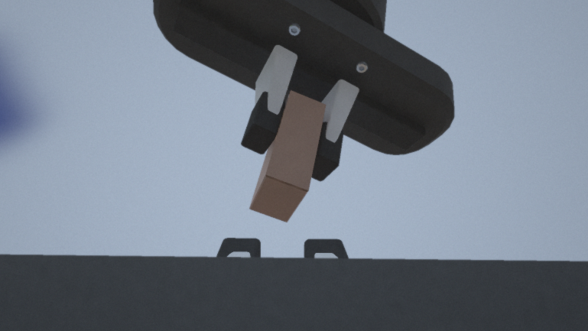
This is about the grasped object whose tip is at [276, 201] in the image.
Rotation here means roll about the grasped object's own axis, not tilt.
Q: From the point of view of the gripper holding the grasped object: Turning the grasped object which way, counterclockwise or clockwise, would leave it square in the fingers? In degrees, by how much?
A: 7° counterclockwise

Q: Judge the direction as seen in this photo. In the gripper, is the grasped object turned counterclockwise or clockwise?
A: counterclockwise
